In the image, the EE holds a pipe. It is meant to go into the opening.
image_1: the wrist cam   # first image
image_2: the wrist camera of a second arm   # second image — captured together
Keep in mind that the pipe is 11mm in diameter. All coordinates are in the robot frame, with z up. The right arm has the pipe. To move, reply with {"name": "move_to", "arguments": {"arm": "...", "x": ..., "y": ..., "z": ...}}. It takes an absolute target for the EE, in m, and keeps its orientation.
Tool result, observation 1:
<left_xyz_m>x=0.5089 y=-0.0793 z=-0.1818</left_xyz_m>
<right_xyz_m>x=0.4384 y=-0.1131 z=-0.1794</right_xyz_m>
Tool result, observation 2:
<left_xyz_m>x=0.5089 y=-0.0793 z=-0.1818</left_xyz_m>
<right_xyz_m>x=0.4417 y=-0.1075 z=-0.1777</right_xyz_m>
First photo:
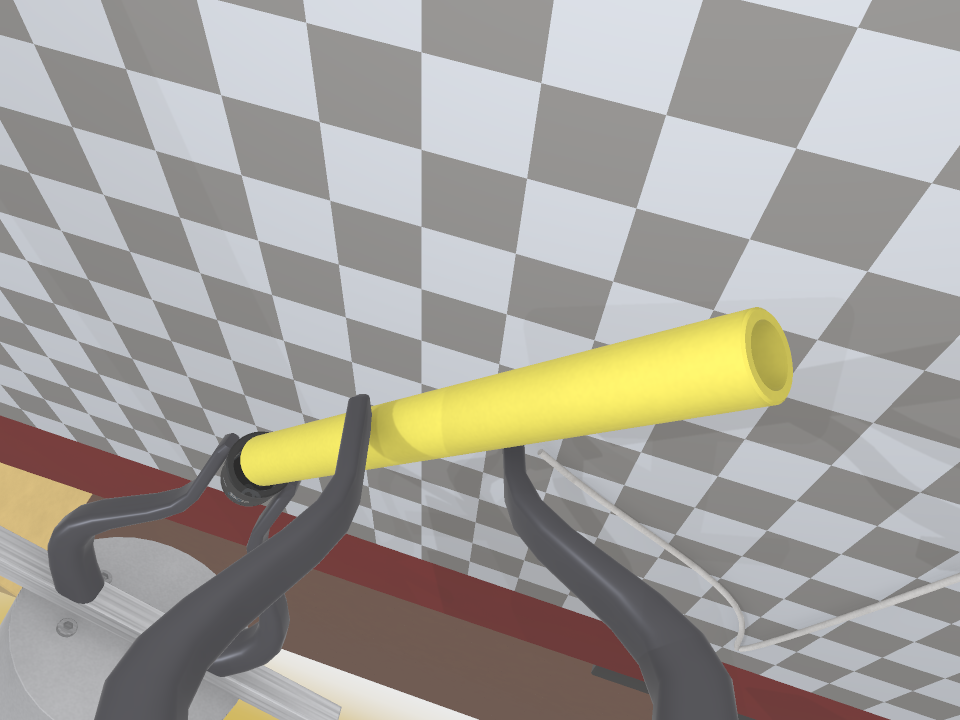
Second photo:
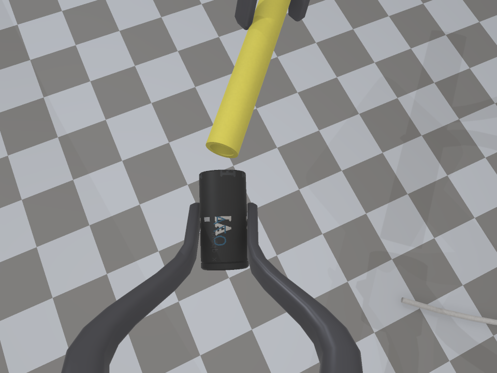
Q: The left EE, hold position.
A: {"name": "move_to", "arguments": {"arm": "left", "x": 0.5089, "y": -0.0793, "z": -0.1818}}
